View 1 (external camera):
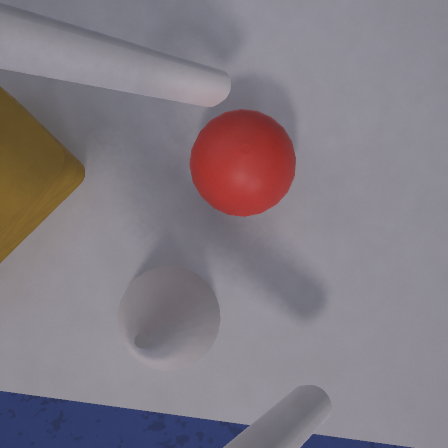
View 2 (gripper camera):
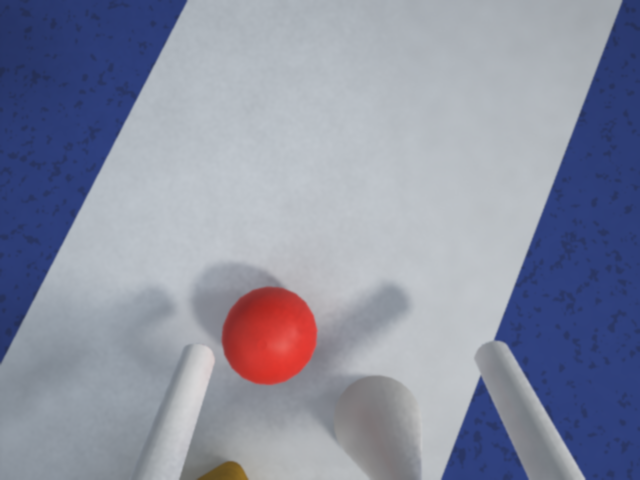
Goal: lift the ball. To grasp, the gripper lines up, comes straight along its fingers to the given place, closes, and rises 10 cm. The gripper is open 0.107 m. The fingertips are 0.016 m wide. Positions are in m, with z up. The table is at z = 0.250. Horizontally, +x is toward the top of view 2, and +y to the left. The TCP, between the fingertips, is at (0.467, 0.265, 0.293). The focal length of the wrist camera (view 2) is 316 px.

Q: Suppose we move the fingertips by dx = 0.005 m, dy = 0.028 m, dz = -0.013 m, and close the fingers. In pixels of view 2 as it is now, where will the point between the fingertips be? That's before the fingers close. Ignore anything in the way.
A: (280, 332)

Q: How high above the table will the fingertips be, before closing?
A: 0.030 m

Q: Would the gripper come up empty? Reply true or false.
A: false

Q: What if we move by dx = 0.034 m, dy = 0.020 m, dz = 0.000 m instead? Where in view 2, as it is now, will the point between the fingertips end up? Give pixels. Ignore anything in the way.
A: (296, 268)

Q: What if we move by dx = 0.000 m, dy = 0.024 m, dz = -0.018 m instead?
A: (291, 341)
